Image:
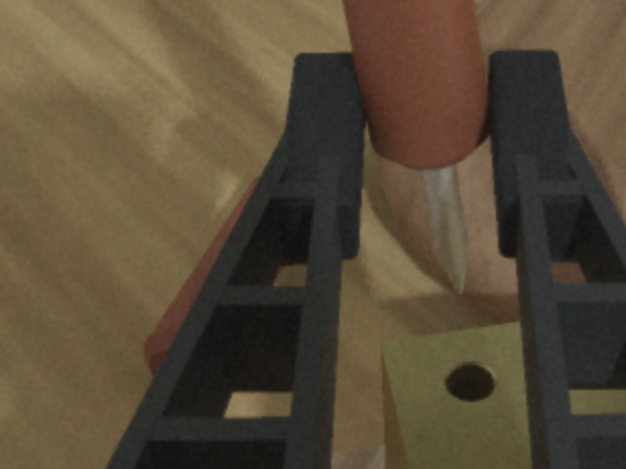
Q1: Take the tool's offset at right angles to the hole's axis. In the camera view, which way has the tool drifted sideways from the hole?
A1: To the left
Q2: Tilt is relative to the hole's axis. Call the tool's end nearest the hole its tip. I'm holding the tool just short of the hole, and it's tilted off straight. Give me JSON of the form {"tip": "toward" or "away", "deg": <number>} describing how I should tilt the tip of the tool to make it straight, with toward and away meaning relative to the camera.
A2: {"tip": "away", "deg": 4}
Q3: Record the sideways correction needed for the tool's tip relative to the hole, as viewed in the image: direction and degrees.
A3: Left, 8°
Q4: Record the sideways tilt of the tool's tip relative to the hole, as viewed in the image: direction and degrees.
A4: Right, 8°
